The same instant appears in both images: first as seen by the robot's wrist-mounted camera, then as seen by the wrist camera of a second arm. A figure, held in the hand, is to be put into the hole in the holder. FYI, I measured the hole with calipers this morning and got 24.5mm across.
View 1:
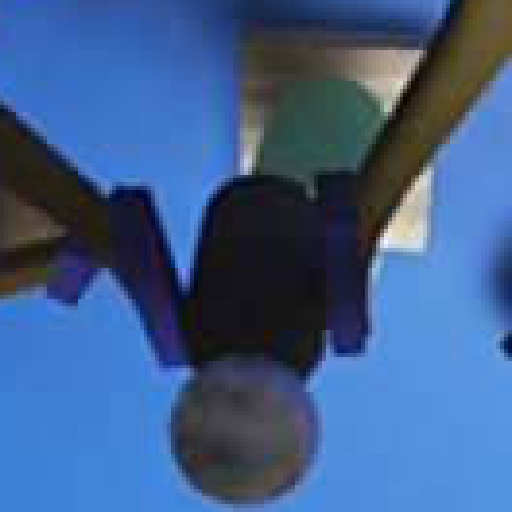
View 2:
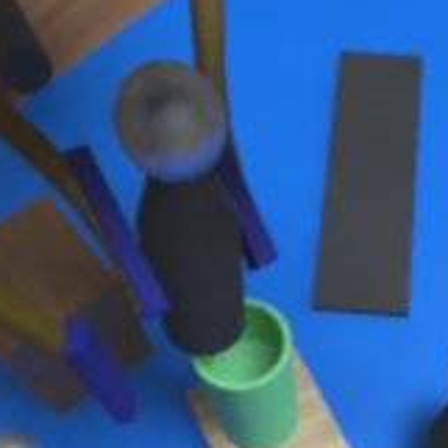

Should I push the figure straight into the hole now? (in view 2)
No. Swing the figure's rear end 5° left and 3° towards the camera, pivoting on its leading end. Shift the figure 7 mm right and 6 mm towards the camera. Then push it straight in.

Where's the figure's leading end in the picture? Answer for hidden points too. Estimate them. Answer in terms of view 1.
(262, 230)

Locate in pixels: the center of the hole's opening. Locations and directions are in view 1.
(302, 252)

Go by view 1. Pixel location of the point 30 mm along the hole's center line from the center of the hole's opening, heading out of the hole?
(282, 337)

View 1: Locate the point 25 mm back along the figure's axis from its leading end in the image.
(256, 295)

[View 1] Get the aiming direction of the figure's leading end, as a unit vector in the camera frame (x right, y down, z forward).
[0.00, -0.55, 0.84]

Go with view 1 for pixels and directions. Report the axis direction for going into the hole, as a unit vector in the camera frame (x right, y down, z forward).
[0.10, -0.58, 0.81]

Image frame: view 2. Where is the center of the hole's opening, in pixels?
(240, 342)

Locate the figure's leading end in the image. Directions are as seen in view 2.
(204, 321)

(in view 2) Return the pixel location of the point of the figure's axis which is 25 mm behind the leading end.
(194, 260)

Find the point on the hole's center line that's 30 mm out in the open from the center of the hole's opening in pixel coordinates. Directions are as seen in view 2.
(224, 282)

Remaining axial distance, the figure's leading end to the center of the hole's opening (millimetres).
6 mm

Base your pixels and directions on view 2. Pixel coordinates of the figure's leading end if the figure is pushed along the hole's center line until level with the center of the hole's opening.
(208, 332)

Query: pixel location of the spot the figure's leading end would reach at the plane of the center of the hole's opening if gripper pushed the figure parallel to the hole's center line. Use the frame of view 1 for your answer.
(267, 216)
